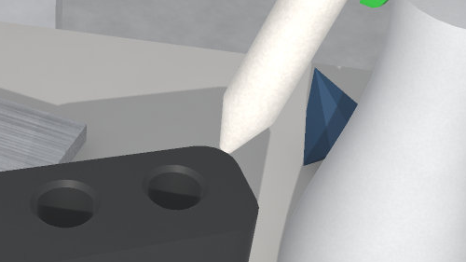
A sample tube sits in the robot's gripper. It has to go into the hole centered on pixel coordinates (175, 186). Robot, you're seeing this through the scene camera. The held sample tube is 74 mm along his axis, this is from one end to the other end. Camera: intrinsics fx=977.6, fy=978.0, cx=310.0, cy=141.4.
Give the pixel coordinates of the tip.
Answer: [225, 148]
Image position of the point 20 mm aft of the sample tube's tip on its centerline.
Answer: [264, 82]
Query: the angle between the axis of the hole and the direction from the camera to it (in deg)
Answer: 47.5
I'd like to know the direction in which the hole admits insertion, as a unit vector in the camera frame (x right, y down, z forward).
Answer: [-0.18, 0.76, 0.62]
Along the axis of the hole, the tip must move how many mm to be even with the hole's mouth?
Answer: 19.4 mm
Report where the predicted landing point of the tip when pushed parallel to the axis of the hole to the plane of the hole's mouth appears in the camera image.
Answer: [216, 206]
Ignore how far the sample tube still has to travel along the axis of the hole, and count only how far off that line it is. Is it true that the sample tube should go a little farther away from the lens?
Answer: Yes
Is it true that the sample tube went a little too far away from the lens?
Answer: No
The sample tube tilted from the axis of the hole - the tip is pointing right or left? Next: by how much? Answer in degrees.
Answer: 19.1° left
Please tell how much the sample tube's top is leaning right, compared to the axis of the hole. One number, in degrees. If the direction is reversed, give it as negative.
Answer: 19.1
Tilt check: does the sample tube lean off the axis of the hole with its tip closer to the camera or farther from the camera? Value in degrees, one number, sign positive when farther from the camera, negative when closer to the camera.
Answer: -12.6
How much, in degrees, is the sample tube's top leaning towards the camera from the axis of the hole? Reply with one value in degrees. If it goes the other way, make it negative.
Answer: -12.6
